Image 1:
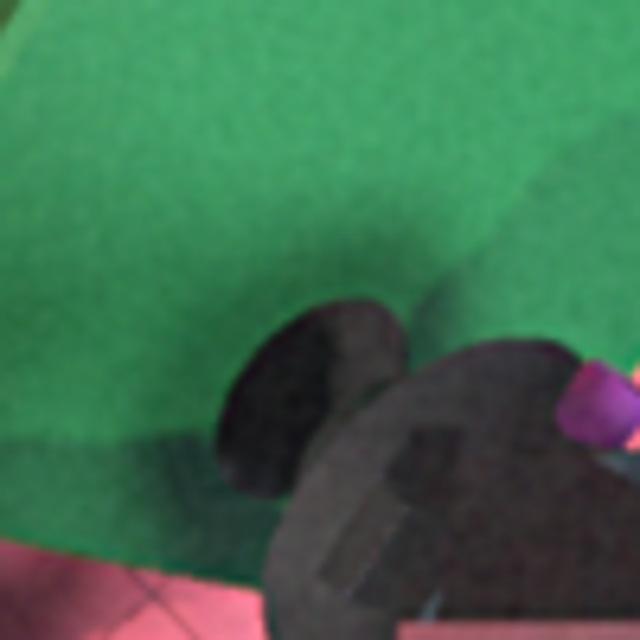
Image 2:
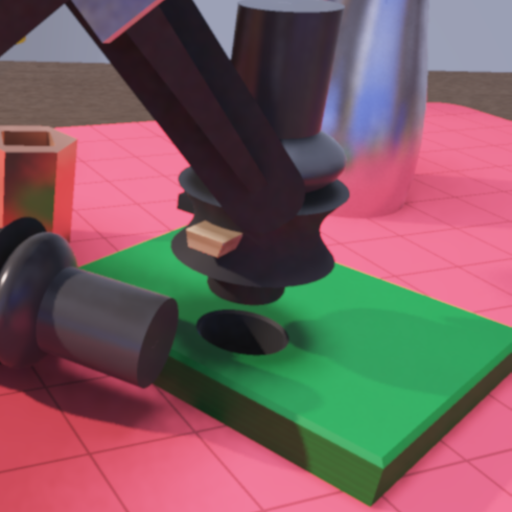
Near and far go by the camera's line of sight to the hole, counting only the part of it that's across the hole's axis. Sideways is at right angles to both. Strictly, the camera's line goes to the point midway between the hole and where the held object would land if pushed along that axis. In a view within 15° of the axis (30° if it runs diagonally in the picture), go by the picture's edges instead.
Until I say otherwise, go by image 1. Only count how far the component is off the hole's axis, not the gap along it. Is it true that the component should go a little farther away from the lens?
Yes
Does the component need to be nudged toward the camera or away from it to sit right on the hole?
Away from it
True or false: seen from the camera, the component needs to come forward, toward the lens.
False
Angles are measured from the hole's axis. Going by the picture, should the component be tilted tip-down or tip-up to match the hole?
tip-down
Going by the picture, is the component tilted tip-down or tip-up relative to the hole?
tip-up
